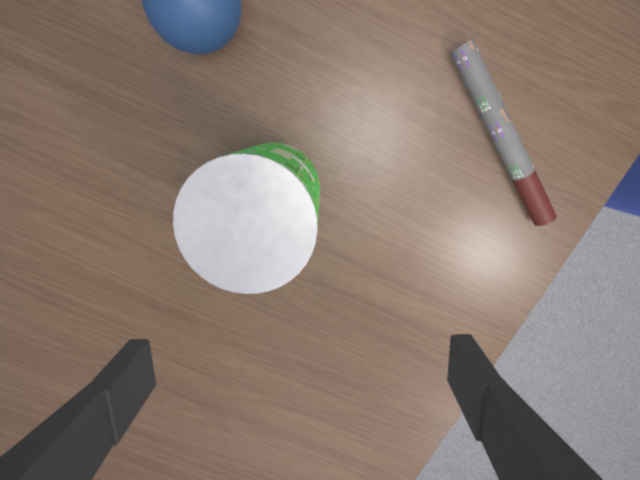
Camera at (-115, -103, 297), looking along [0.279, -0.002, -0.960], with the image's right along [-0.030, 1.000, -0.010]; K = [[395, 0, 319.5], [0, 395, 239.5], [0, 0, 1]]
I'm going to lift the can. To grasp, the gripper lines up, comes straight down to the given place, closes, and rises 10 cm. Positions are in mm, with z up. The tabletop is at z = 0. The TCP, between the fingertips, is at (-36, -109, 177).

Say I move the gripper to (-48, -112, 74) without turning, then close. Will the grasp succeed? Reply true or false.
false

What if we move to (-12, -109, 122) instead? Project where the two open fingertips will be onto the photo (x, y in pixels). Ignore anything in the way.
(202, 341) and (409, 338)

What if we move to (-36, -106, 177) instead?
(162, 362) and (457, 358)
